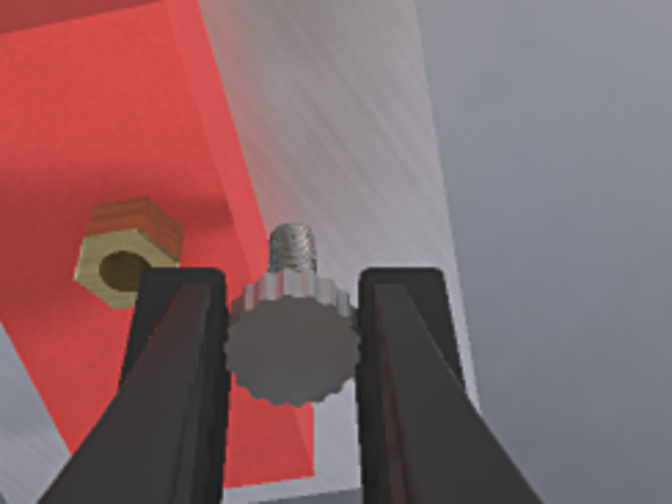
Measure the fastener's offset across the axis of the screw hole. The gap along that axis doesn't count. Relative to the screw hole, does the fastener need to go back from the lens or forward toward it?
Back from the lens, 8.8 mm.
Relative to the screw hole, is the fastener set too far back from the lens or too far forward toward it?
Too far forward toward the lens, 8.8 mm.
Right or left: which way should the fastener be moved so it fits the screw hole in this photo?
left
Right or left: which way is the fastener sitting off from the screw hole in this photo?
right
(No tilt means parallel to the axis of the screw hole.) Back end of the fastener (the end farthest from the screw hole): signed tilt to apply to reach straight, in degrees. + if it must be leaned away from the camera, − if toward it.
8°
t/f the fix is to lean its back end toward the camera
false
